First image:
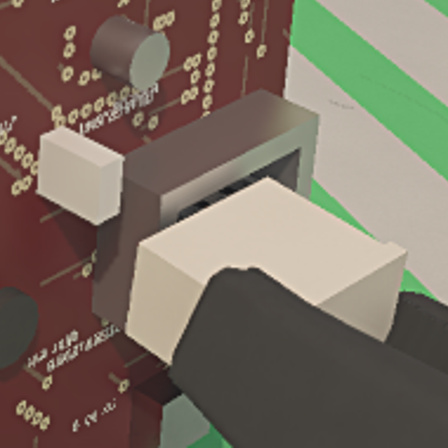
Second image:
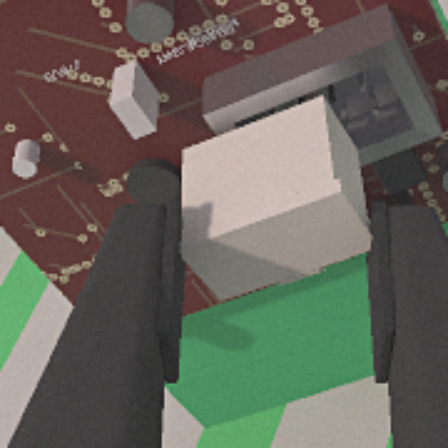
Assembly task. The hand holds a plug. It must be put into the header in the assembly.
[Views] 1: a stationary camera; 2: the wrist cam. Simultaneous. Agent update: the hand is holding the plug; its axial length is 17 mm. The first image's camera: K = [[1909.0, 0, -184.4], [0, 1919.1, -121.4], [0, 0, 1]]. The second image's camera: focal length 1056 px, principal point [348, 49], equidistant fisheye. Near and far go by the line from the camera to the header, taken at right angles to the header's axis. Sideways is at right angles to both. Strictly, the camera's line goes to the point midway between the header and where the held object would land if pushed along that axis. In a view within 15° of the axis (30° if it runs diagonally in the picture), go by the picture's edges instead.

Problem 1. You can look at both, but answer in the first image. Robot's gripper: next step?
Swing the plug's back end 4° toward the top of the picture, pivoting on its leading end. Shift the plug 0.0042 m toward the top of the picture and 0.0064 m away from the viewer. Then guide it straight in.
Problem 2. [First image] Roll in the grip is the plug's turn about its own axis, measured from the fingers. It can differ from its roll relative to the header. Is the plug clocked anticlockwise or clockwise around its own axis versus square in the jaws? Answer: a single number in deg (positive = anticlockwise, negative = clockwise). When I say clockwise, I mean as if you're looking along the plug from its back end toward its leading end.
26
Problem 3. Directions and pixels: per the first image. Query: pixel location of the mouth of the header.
[236, 227]
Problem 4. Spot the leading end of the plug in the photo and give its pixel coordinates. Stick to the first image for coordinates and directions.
[195, 252]
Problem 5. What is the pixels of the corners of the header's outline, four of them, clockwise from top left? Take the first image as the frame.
[178, 211], [301, 146], [290, 241], [169, 310]
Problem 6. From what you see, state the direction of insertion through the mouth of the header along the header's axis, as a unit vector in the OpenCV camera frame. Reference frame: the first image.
[-0.65, -0.28, 0.70]
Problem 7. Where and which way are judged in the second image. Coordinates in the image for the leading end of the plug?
[270, 148]
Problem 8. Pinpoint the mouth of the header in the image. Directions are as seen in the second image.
[325, 125]
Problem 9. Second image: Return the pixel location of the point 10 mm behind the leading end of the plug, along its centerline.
[274, 206]
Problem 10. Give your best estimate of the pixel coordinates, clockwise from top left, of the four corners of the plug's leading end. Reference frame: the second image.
[182, 148], [322, 93], [356, 148], [222, 198]
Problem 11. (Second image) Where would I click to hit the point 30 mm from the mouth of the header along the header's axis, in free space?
[348, 303]
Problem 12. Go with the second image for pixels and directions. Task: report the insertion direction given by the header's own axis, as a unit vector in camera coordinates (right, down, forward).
[-0.10, -0.58, 0.81]
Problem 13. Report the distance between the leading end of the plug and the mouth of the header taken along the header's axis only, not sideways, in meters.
0.0007 m
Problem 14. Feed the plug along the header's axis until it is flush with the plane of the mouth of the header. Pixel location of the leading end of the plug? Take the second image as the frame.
[270, 144]
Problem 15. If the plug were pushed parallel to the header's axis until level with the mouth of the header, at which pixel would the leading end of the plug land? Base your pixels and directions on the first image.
[190, 249]
